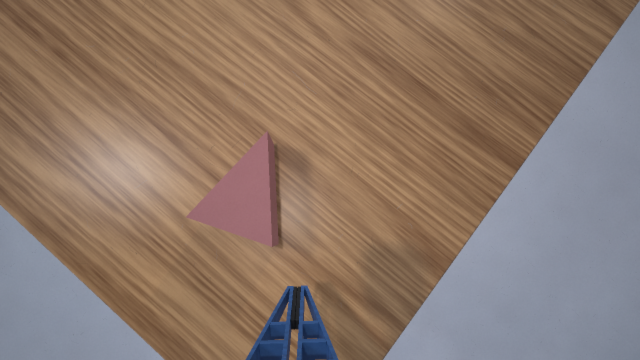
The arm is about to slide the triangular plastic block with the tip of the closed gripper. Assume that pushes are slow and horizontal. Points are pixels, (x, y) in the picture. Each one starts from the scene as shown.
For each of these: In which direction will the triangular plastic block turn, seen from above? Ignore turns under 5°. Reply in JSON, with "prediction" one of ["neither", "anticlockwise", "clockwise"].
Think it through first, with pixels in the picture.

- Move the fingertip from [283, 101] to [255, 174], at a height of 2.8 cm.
Center of mass: [247, 199]
The line of the push goes through the center of mass.
That leaves almost no lever to turn it.
Answer: {"prediction": "neither"}

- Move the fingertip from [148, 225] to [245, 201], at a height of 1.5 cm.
Center of mass: [247, 199]
Looking along the push, its line passes 0.1 cm right of the center of mass.
The fingertip meets that side 55° from head-on, so it slides along it, and the force ends up right of the center of mass.
That turns it counterclockwise.
Answer: {"prediction": "anticlockwise"}

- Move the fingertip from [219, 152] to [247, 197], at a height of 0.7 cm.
Center of mass: [247, 199]
Looking along the push, its line passes 0.2 cm right of the center of mass.
That leaves almost no lever to turn it.
Answer: {"prediction": "neither"}
